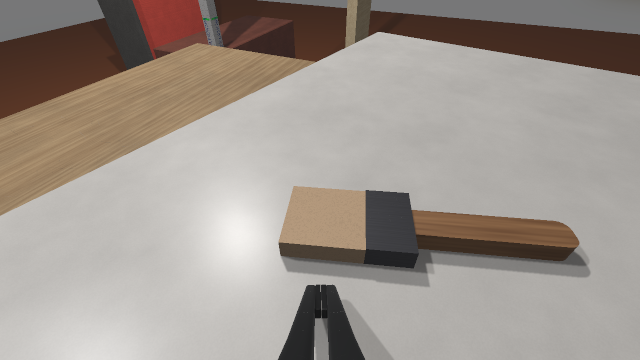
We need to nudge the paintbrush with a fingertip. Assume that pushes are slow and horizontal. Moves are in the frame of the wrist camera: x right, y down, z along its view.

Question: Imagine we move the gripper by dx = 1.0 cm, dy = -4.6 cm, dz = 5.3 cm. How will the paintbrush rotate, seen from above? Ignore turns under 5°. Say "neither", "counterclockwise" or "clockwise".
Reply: clockwise

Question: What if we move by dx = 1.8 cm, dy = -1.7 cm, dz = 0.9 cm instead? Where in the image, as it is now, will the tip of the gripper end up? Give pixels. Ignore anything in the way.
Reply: (357, 248)

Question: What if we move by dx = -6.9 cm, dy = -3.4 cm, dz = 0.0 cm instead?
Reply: (174, 216)

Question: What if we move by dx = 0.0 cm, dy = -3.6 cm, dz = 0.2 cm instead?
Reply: (320, 210)
